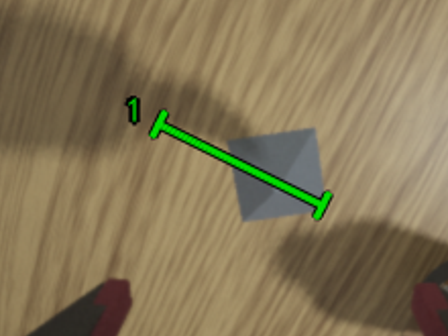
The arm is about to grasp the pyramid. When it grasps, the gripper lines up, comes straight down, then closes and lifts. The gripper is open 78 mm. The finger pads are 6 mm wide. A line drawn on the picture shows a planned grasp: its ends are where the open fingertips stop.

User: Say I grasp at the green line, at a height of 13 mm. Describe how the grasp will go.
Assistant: It slips out of the fingers as they lift.
